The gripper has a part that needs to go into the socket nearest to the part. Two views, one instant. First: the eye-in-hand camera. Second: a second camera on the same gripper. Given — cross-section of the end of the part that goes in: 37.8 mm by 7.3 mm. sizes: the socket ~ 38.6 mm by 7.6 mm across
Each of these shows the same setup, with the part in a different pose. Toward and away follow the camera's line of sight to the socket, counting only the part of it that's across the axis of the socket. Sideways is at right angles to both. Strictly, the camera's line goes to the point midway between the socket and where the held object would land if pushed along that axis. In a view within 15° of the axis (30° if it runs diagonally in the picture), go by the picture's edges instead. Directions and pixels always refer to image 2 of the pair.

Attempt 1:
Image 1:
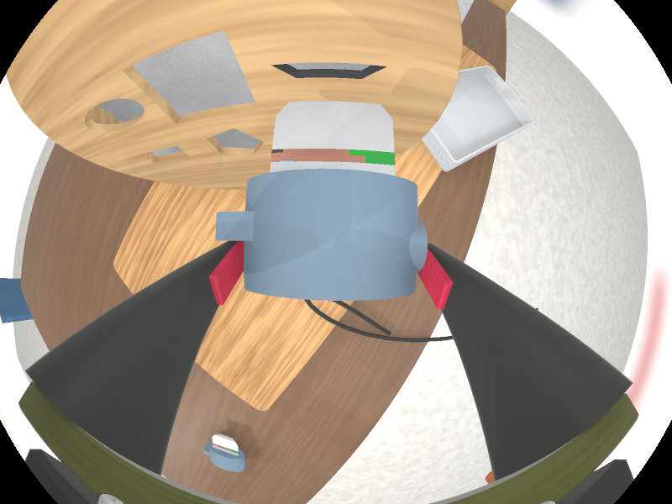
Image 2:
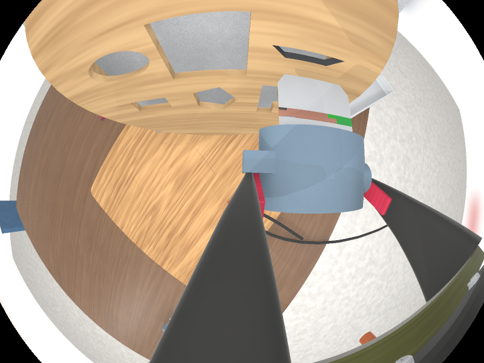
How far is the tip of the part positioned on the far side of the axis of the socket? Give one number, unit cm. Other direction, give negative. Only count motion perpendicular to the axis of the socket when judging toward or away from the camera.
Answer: 0.78
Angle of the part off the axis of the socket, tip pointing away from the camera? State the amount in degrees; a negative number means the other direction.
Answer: -5
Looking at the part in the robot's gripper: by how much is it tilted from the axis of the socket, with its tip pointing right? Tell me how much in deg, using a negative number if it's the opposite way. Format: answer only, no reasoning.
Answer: 3
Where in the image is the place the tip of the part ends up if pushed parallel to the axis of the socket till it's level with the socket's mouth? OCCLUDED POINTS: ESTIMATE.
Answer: (308, 66)

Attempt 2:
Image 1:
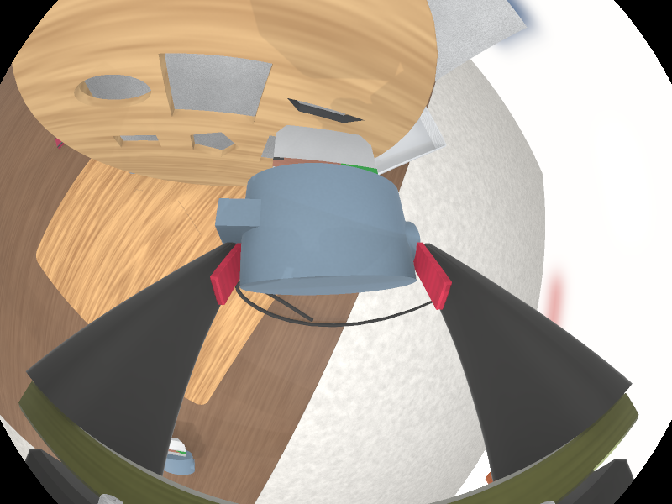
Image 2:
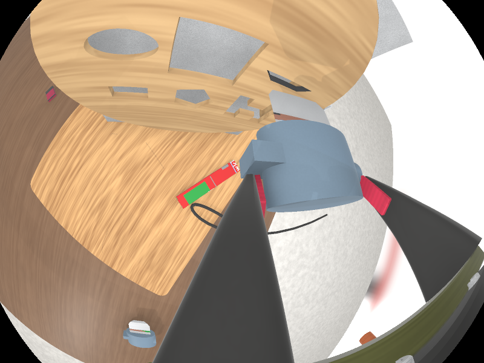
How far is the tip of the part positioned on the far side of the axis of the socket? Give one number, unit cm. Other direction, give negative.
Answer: -0.64
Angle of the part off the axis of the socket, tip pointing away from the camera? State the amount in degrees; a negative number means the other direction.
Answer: 13
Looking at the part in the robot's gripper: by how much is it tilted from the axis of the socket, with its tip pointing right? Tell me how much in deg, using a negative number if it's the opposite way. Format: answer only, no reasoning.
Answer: -11
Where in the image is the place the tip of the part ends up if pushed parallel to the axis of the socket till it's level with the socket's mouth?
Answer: (290, 77)
